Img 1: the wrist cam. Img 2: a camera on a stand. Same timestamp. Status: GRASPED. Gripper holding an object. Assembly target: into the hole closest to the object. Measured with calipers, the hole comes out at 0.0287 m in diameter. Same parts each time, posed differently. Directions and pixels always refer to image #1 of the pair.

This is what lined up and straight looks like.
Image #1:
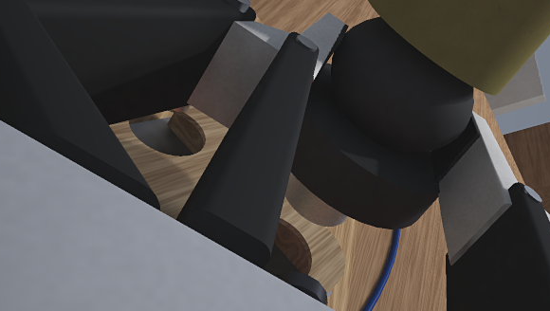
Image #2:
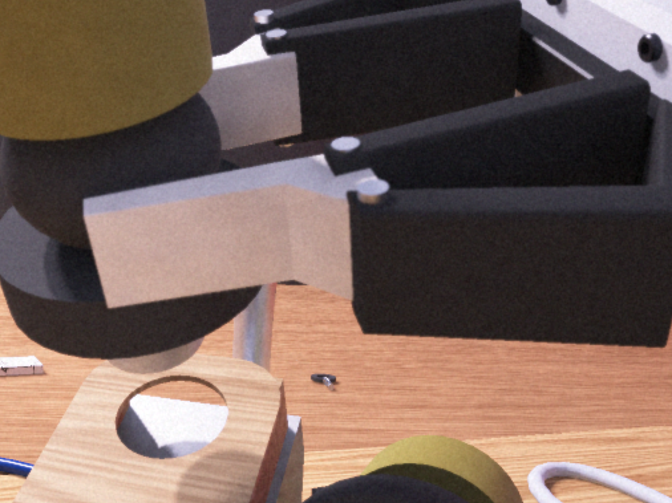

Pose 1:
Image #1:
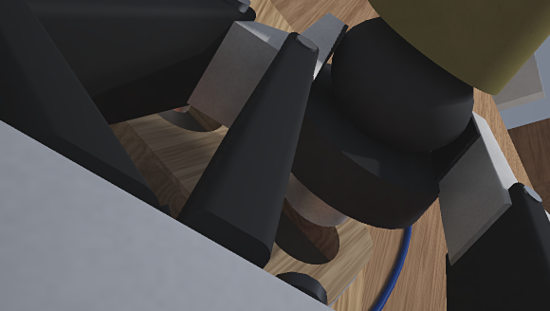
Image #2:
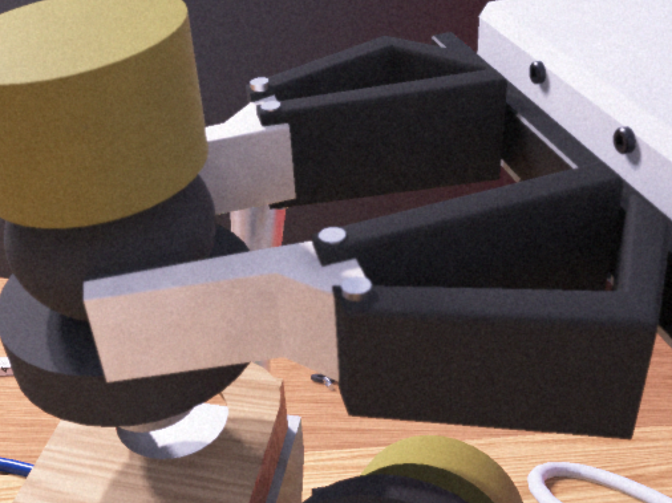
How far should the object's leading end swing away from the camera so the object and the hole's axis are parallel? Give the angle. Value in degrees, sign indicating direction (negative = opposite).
0

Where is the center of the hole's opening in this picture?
(302, 226)

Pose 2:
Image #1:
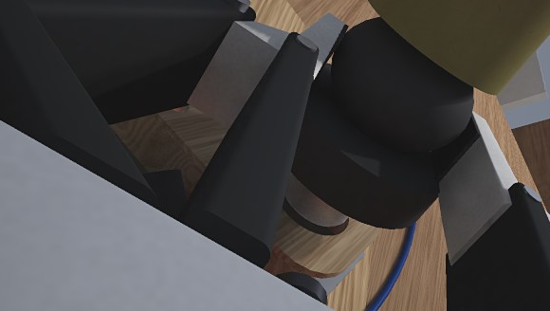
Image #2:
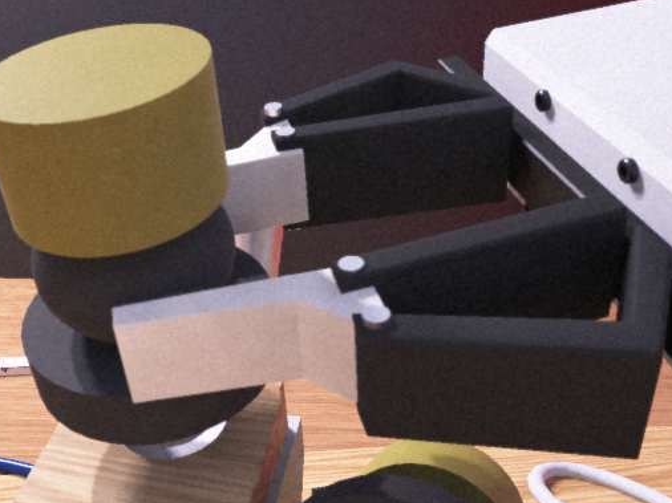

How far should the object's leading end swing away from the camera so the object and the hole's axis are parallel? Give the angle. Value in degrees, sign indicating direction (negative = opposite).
0

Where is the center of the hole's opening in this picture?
(312, 199)

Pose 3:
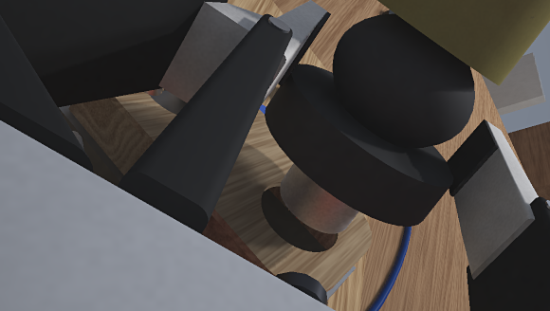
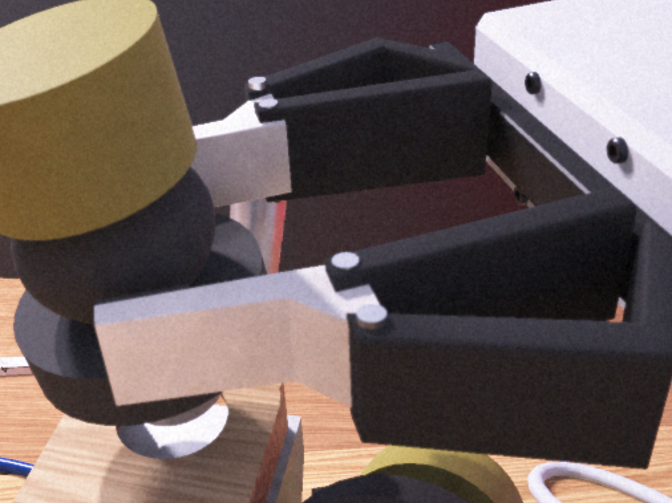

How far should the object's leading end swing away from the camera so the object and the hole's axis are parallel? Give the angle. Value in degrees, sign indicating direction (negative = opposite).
+7

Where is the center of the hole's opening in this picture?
(301, 214)

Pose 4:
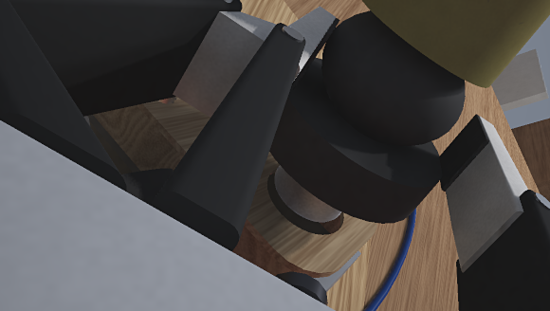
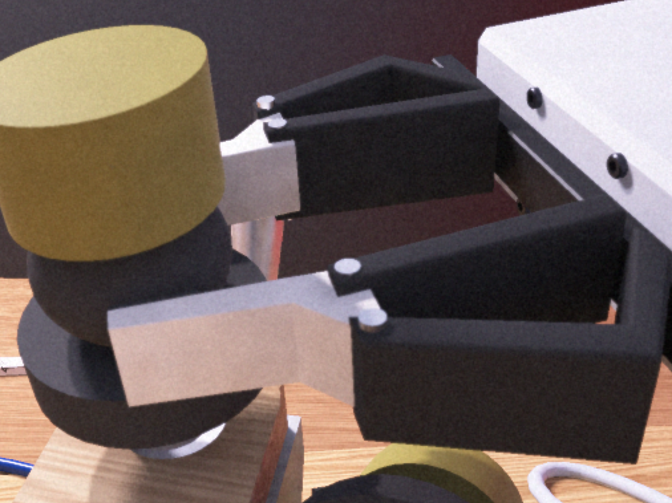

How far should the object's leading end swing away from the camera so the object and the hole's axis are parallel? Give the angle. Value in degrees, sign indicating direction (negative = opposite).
0

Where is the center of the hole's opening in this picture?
(306, 198)
